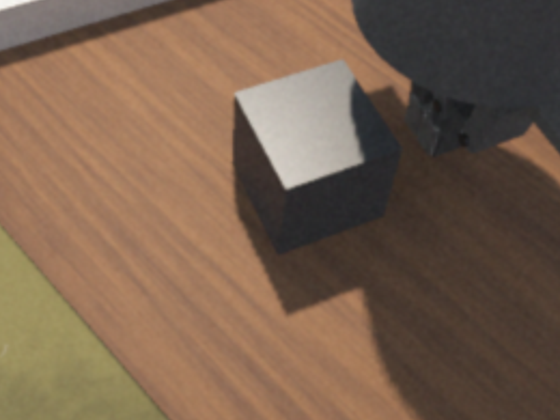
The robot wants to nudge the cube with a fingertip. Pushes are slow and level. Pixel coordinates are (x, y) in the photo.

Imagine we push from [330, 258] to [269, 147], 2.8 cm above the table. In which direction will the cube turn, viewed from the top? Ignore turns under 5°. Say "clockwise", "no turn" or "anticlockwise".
clockwise
